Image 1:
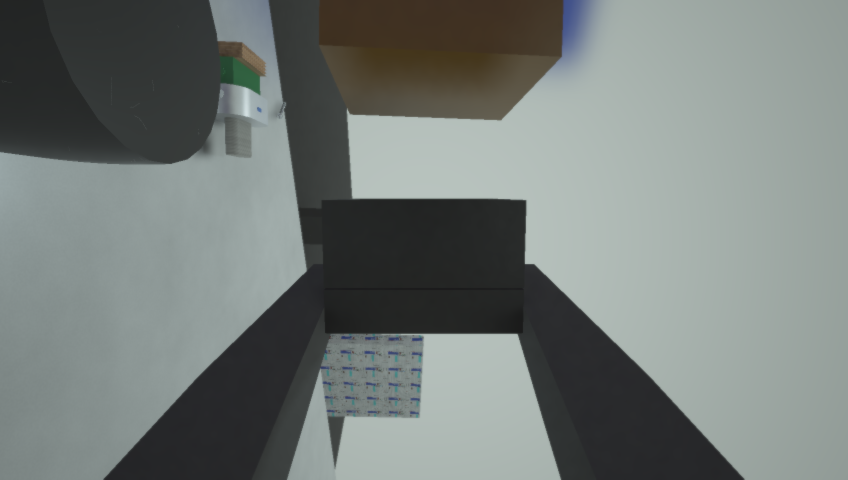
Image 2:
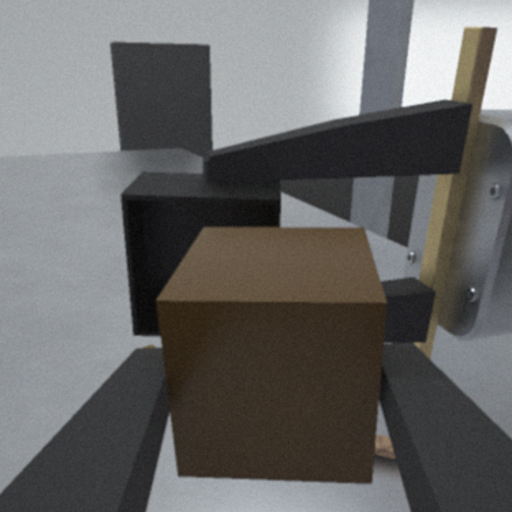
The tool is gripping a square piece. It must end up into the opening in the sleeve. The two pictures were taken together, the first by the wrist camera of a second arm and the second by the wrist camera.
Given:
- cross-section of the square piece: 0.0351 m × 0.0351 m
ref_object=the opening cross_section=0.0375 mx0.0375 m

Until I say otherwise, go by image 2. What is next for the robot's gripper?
Tilt the square piece's back end 5° right, pivoting on its leading end. Twist it 3° clockwise, as seen from its back end. Move the square piece 21 mm left and 3 mm to the far side. Then slide it straight in.

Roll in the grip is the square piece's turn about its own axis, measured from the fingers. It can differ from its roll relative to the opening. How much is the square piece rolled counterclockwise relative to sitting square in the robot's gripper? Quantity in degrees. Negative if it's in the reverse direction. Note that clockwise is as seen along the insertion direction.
0

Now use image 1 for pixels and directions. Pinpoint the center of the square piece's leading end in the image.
(432, 92)

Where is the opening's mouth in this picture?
(423, 199)

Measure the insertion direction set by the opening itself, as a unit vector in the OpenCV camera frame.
[0.00, 0.99, 0.11]

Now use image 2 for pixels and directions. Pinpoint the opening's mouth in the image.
(202, 272)

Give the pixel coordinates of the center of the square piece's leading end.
(283, 301)

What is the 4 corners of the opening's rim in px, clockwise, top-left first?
(126, 199), (276, 204), (270, 336), (137, 331)

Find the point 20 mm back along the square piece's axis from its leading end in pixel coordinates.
(278, 341)

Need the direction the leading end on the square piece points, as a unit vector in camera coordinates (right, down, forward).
[0.09, -0.44, 0.89]

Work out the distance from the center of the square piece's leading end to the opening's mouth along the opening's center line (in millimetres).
20

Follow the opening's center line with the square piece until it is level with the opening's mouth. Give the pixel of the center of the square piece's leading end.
(281, 269)

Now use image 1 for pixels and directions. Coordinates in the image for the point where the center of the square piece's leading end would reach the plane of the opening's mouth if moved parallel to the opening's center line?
(432, 199)
